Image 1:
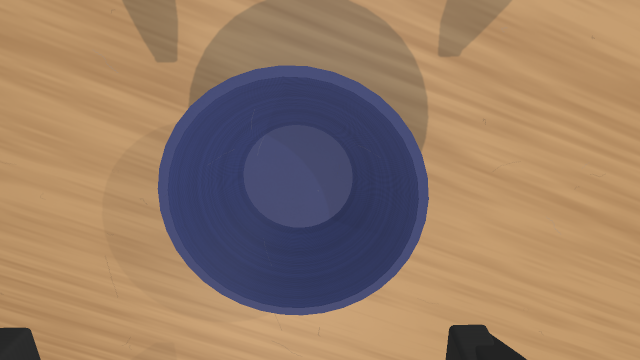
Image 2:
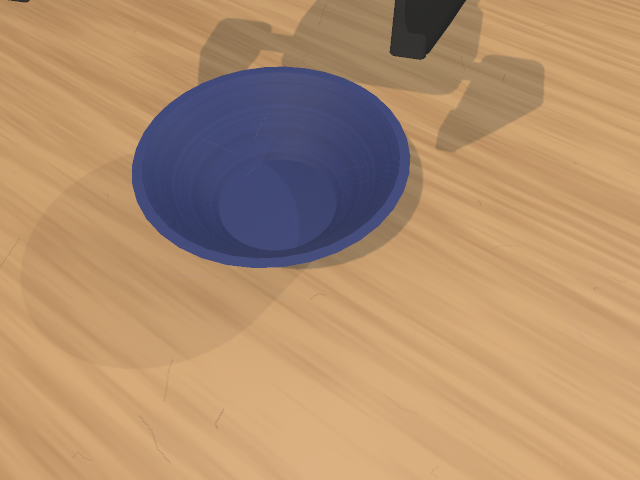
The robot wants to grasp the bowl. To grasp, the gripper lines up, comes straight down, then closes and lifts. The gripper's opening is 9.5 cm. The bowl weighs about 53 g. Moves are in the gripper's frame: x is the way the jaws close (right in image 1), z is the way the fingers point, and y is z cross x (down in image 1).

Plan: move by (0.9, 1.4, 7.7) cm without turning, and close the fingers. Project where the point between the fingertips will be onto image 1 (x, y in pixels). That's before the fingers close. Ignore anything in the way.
(301, 239)

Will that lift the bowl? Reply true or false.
true

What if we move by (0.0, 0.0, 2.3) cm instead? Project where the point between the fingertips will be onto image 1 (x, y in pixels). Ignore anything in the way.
(256, 287)

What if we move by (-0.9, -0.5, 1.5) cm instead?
(214, 291)

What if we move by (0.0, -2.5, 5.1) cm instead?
(264, 172)
